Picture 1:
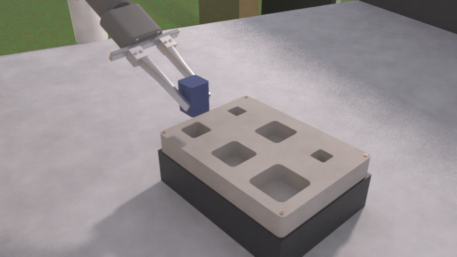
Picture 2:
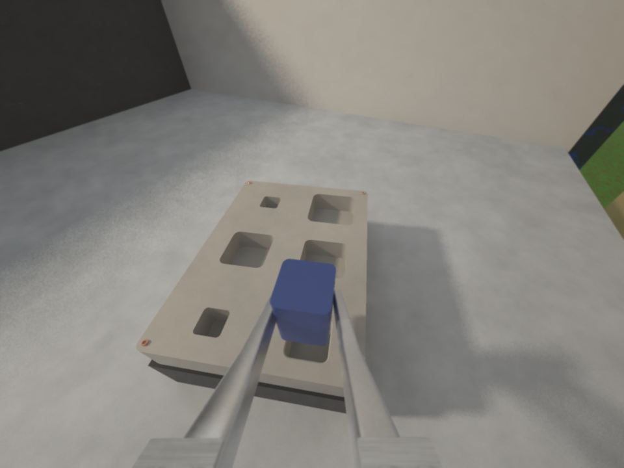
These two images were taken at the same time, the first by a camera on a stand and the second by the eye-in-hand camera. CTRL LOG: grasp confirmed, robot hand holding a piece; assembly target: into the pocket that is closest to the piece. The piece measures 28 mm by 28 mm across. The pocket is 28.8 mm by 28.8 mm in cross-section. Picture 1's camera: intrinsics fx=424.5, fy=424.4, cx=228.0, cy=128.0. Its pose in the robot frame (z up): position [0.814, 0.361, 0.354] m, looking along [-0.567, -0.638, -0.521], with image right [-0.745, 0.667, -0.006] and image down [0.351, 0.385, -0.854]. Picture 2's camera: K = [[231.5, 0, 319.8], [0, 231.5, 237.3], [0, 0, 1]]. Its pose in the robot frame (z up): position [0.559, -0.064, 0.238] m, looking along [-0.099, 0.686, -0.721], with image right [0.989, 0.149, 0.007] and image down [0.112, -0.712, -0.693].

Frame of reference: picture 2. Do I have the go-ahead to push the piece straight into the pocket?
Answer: Yes. It's lined up and straight, so slide it straight in.

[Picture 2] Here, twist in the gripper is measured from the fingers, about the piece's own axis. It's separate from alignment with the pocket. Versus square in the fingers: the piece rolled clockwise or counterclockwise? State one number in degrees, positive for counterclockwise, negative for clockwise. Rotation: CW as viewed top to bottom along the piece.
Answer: -9
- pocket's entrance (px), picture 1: x=195, y=129
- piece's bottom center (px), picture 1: x=194, y=110
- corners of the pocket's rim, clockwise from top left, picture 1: x=179, y=129, x=197, y=121, x=211, y=129, x=193, y=138
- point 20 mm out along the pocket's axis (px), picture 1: x=195, y=115
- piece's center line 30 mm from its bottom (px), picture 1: x=193, y=87
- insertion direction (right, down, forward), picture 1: [0.01, 0.85, 0.52]
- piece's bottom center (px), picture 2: x=307, y=319
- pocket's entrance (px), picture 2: x=308, y=337
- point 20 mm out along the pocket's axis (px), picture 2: x=308, y=324
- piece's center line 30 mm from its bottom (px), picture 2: x=305, y=293
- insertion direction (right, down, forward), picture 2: [-0.01, 0.69, 0.72]
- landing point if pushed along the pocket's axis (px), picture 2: x=309, y=337
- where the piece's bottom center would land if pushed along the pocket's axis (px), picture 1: x=195, y=129
